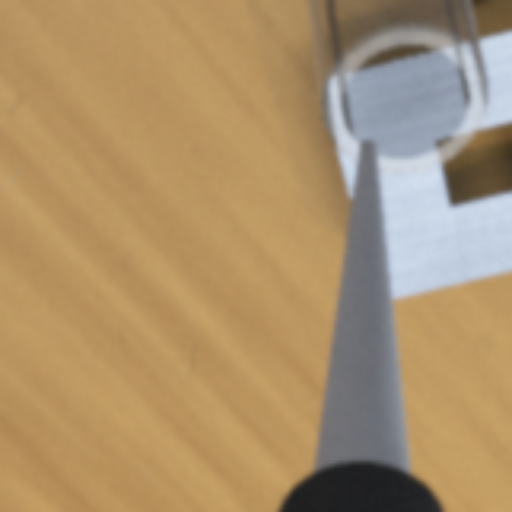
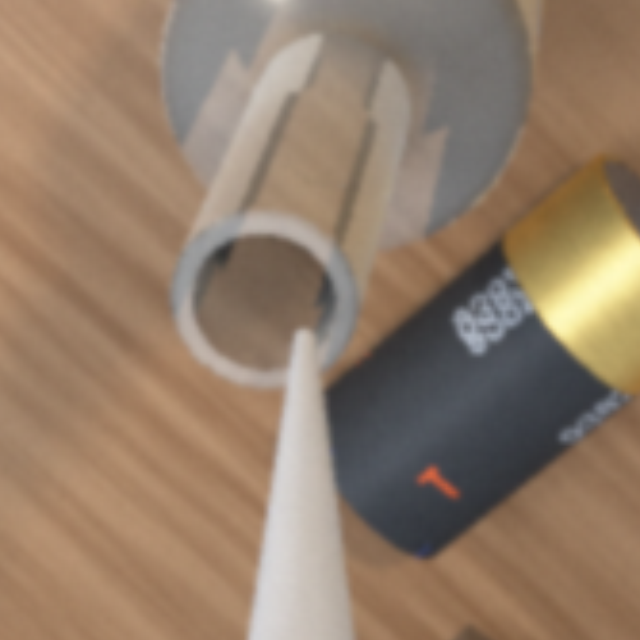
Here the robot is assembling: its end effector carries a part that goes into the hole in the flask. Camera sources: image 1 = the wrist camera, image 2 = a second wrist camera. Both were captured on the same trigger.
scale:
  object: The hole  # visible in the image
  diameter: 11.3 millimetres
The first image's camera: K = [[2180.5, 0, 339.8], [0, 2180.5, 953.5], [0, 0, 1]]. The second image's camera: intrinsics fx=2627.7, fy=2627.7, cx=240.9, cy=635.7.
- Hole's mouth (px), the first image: (405, 103)
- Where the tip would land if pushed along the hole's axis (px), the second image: (314, 307)
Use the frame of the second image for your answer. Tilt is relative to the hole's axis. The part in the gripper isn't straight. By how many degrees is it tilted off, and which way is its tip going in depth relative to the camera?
4°, tip toward the camera
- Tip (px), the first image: (368, 148)
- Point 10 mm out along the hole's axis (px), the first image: (418, 173)
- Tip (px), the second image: (305, 338)
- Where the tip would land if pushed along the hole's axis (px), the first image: (361, 103)
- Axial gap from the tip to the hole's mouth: 6 mm
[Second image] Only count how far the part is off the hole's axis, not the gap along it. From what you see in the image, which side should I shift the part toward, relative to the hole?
The left
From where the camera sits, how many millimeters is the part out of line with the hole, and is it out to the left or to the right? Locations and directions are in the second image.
4 mm, to the right
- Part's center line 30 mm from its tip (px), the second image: (302, 548)
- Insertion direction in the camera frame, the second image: [0.13, -0.46, 0.88]
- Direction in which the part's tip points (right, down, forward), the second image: [0.03, -0.55, 0.83]
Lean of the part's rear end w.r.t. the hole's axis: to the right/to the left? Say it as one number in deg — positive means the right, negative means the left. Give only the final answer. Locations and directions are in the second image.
8
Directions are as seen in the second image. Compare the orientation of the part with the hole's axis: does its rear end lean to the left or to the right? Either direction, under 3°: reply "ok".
Right
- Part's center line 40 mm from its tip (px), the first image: (363, 430)
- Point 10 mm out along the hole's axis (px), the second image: (247, 350)
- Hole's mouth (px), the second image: (263, 303)
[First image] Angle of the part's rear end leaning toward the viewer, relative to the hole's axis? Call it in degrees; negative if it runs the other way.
7
